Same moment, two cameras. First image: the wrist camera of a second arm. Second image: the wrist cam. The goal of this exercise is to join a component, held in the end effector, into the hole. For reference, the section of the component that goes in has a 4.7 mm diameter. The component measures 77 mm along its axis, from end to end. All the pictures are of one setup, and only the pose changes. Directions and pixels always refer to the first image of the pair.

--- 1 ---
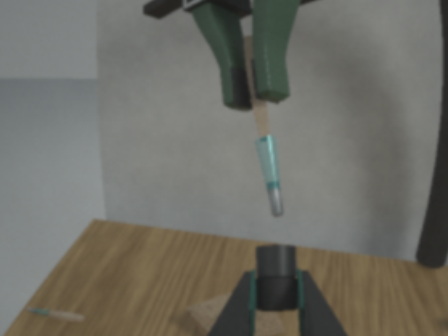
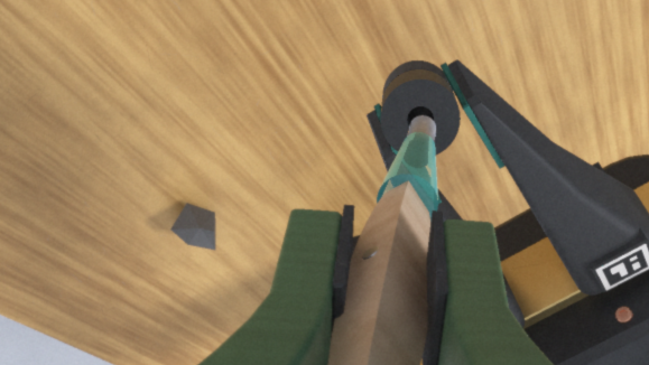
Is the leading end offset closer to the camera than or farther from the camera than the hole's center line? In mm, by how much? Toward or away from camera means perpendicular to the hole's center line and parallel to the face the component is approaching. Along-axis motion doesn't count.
1.3 mm farther
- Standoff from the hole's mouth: 11.9 mm

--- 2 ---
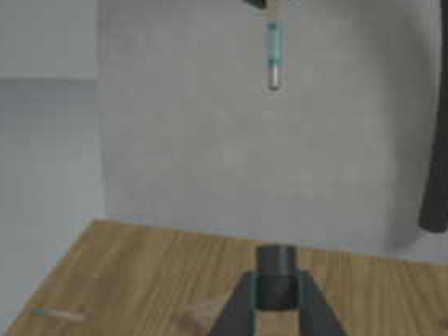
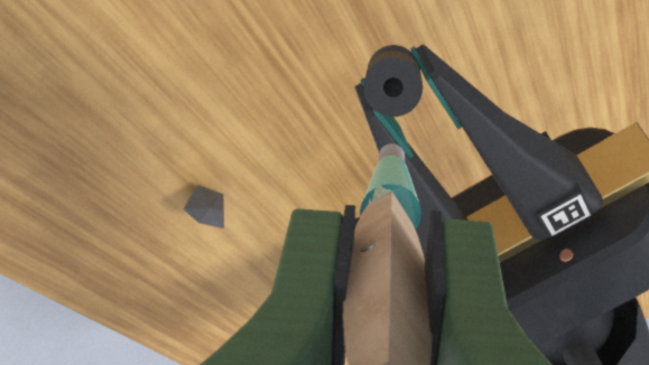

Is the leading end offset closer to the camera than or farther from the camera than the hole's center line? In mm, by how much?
0.0 mm
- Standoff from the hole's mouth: 64.4 mm

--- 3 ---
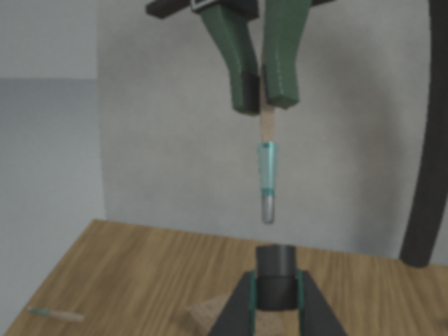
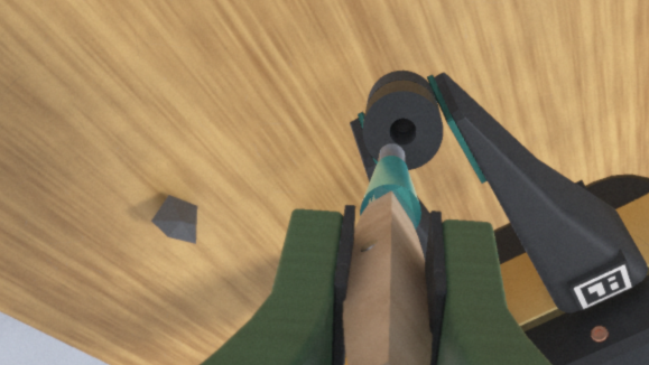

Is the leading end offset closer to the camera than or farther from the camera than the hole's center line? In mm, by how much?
0.8 mm closer
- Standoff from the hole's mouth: 8.7 mm

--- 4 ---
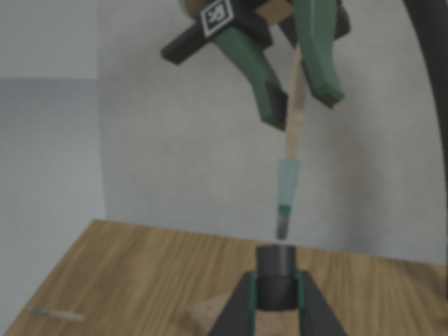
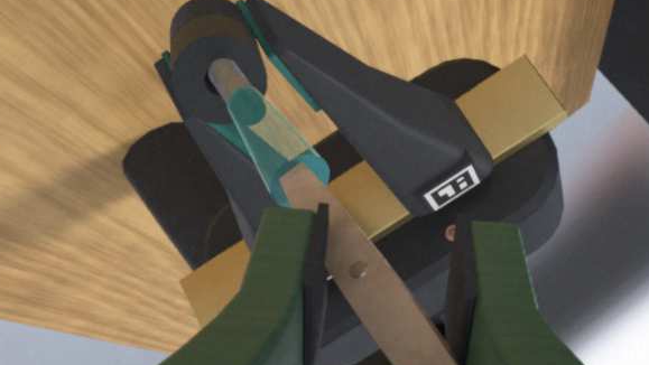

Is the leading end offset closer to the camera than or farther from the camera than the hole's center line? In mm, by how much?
2.7 mm farther
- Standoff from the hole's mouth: 3.1 mm

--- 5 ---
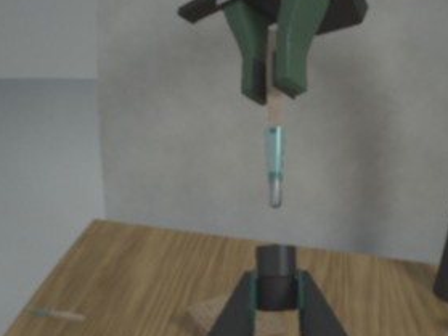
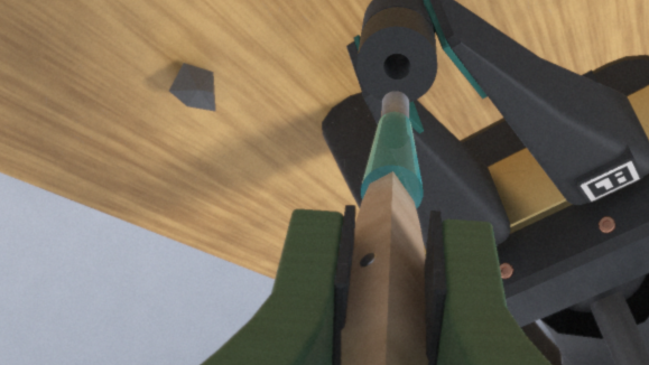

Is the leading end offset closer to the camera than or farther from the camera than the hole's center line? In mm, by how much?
0.1 mm closer
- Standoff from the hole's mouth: 15.2 mm

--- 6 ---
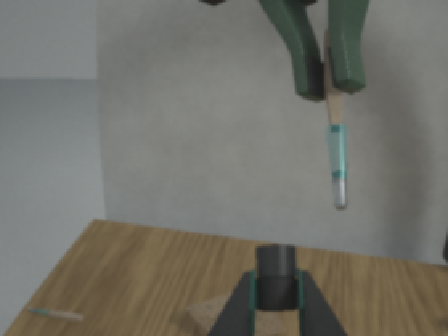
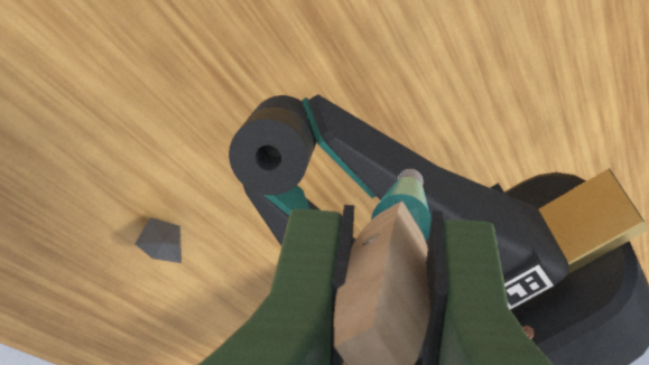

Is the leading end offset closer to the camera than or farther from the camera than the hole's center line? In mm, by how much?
13.9 mm closer
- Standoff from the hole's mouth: 11.6 mm
